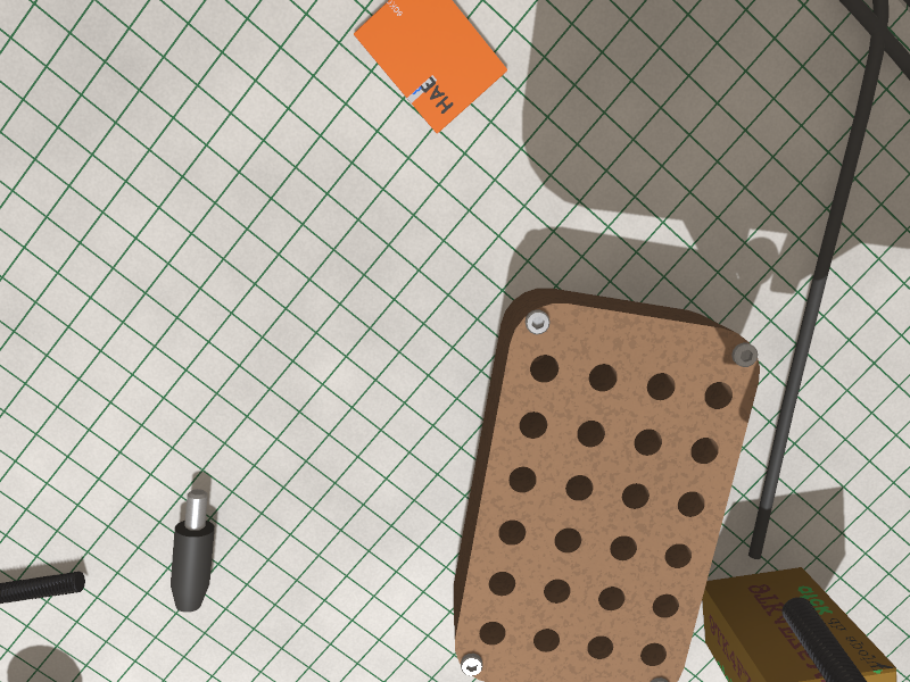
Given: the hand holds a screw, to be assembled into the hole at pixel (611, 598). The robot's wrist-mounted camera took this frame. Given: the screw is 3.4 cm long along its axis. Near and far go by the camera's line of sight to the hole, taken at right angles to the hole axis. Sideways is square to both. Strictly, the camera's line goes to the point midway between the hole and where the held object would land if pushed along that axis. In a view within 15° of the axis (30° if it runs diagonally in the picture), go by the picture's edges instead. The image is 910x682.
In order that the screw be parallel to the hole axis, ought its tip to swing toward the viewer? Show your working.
Tip at (796, 608)
10 mm back along its center line: (820, 644)
If it were straight, that would be at (822, 639)
The difference has a component of 3.7 px away from the viewer
At about 4.64 px/mm, that's 3.7 / 4.64 = 0.8 mm
Its tail end leans asin(0.8 / 10) = 5° that way, so its tip points toward the viewer
Answer: no
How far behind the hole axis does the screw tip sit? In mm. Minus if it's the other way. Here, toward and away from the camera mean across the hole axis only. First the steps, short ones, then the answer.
Tip at (796, 608), hole at (611, 598)
Gap along the axis ≈ 44.2 mm
Pushed straight in, it lands at (713, 510)
Its miss has a component of 27.9 px toward the viewer
Scale that way ≈ 3.46 px/mm
Offset = 27.9 / 3.46 = 8.1 mm
Answer: -8.1
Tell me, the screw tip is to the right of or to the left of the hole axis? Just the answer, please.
right
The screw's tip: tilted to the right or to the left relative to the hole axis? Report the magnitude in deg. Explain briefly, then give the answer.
Tip at (796, 608)
10 mm back along its center line: (820, 644)
If it were straight, that would be at (822, 639)
The difference has a component of 3.5 px to the left
At about 5.49 px/mm, that's 3.5 / 5.49 = 0.6 mm
Its tail end leans asin(0.6 / 10) = 3° that way, so its tip points to the right
Answer: right, 3°
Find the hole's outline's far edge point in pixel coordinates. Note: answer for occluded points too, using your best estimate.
(618, 608)
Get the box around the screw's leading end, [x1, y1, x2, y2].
[781, 596, 810, 620]
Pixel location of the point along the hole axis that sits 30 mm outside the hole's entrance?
(643, 673)
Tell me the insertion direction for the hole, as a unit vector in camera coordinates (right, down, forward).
[-0.03, -0.22, 0.98]
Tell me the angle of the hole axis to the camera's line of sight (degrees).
34°
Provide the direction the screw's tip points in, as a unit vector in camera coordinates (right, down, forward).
[-0.01, -0.31, 0.95]
